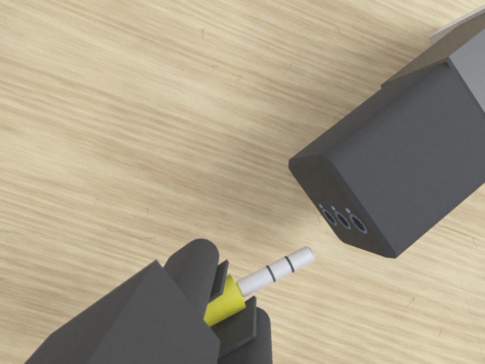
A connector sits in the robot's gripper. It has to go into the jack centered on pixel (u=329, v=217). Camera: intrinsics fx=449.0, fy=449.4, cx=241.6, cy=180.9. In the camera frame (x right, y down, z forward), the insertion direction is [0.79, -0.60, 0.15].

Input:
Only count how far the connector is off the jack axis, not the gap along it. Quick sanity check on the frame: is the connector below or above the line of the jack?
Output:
Below

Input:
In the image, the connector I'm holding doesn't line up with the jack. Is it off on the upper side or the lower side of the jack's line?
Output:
lower

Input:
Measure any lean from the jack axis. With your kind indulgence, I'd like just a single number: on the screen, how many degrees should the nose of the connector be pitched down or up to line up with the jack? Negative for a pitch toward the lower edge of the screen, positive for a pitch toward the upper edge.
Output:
+12°

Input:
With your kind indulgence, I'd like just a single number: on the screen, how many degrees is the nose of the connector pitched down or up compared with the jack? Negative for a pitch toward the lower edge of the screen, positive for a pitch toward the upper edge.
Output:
-12°

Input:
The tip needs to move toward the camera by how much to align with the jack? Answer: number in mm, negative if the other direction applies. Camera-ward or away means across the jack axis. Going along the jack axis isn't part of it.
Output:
-21.2

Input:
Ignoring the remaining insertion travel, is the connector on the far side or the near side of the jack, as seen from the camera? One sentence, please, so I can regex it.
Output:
It is on the near side.

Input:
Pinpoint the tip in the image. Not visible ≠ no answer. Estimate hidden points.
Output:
[311, 252]

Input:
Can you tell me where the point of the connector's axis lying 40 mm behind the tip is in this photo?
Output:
[212, 303]

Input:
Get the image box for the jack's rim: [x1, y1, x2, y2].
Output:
[324, 211, 335, 223]

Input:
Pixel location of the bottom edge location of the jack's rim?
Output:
[334, 223]

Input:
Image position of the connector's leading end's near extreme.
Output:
[313, 251]

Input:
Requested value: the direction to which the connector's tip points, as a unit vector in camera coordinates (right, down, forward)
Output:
[0.89, -0.42, 0.16]

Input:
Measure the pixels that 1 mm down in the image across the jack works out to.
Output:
2.4

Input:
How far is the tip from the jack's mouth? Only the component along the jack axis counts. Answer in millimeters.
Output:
19.0 mm

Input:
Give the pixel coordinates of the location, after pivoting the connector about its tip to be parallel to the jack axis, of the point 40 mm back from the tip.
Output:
[224, 324]

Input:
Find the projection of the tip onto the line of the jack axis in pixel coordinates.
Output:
[294, 245]

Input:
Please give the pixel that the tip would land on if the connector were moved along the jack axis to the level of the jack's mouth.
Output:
[351, 220]

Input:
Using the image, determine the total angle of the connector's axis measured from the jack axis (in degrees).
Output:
12 degrees
